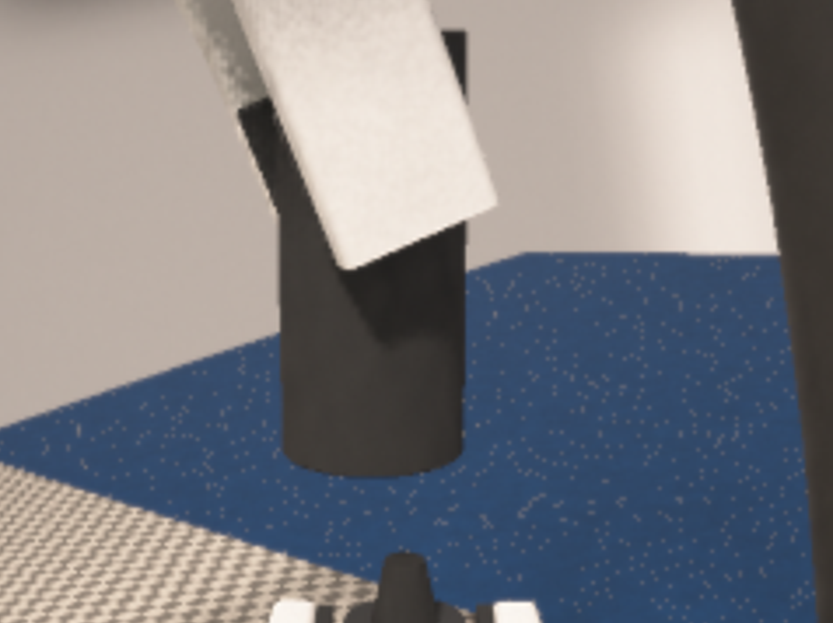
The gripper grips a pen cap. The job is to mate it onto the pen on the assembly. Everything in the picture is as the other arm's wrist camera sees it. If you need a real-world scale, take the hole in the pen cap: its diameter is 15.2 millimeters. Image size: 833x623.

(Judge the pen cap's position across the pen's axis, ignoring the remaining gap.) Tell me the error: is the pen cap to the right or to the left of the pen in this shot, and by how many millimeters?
To the left, 3.2 millimeters

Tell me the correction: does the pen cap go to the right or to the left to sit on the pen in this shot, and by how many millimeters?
To the right, 3.2 millimeters
